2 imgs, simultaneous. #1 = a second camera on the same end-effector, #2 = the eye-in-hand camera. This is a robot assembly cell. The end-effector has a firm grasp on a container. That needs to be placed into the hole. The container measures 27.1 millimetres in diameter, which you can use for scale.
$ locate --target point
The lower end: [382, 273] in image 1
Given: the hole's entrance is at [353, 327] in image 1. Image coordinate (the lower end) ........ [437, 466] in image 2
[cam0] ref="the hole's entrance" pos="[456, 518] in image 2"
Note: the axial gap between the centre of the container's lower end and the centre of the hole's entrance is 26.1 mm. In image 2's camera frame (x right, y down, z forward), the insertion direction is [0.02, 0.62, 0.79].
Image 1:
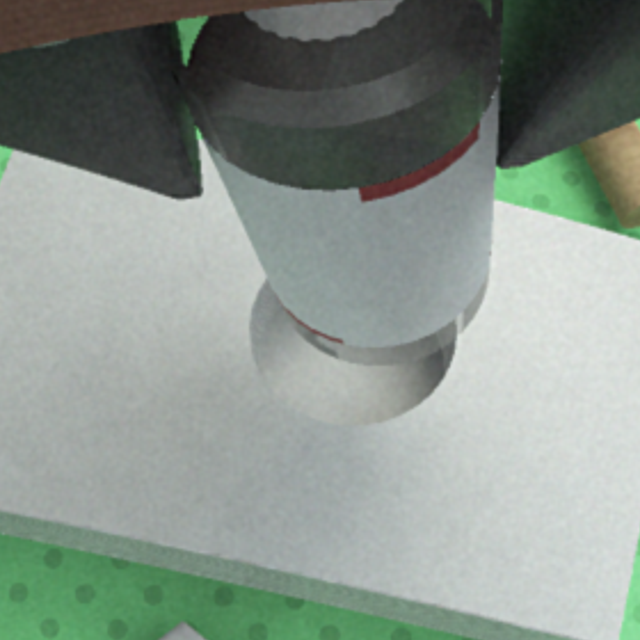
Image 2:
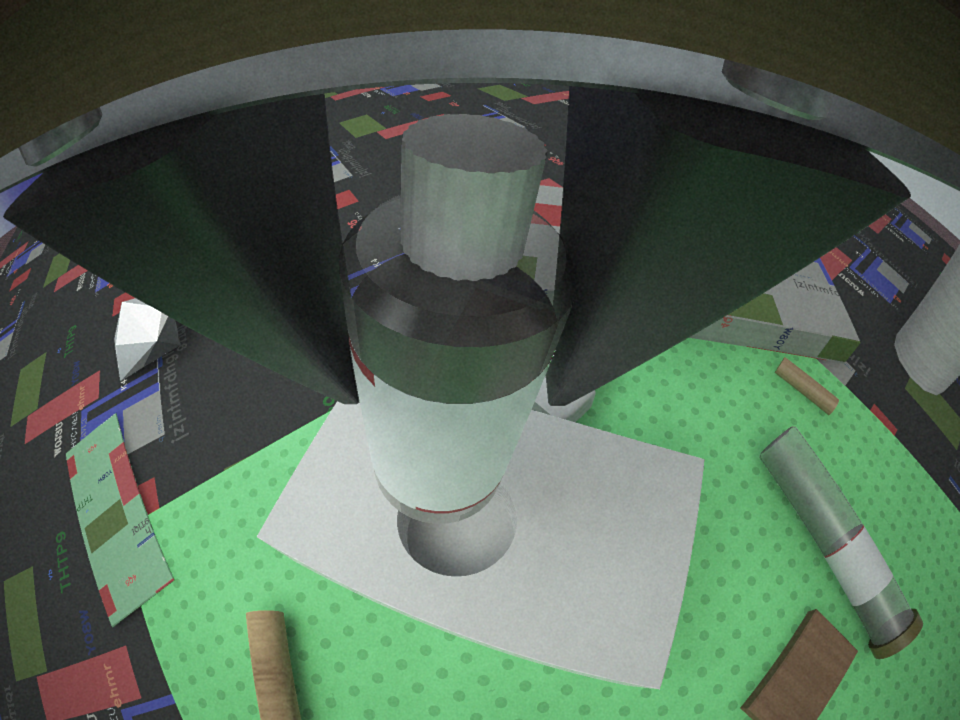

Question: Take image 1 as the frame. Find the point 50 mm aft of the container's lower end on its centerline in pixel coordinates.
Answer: [336, 38]
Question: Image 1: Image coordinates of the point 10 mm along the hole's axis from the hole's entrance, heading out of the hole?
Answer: [355, 301]
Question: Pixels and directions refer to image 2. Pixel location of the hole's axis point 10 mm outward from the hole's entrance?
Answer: [453, 505]
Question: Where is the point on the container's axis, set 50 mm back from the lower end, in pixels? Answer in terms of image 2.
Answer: [456, 295]
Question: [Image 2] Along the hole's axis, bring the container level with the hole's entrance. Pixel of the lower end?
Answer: [447, 506]
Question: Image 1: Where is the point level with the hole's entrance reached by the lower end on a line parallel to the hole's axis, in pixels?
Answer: [372, 345]
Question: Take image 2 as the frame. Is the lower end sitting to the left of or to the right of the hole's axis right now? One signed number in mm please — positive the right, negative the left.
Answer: -1.6
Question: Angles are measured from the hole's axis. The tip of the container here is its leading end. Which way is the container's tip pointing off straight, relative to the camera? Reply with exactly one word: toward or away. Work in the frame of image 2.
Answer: away
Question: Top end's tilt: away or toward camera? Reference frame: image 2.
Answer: toward
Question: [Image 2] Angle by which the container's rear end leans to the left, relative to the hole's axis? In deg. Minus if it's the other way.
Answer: -8
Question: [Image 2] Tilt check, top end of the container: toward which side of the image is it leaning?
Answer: Right
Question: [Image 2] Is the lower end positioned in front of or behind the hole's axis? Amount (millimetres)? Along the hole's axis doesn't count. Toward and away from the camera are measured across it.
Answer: Behind, 3.7 mm
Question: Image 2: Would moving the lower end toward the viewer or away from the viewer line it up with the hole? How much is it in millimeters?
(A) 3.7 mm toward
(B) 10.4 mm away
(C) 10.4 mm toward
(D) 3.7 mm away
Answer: A
